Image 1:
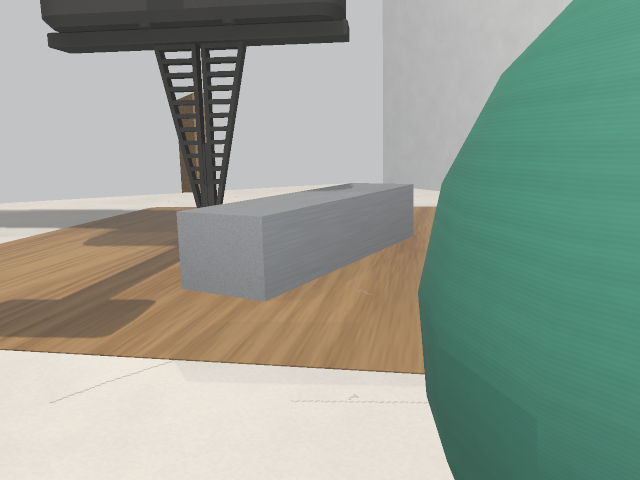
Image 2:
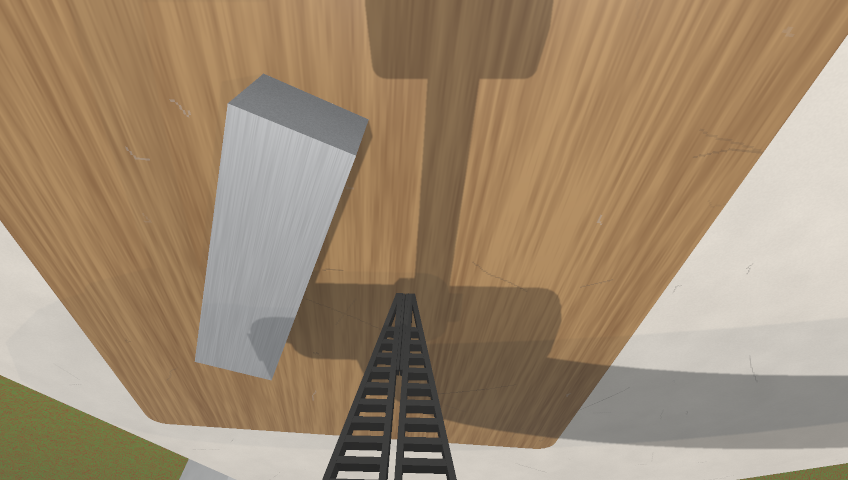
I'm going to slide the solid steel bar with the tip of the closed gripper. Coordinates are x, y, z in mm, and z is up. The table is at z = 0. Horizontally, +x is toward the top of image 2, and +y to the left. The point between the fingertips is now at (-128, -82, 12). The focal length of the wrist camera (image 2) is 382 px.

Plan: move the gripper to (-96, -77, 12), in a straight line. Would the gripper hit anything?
No

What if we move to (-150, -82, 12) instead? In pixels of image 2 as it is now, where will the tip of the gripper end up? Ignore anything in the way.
(407, 329)
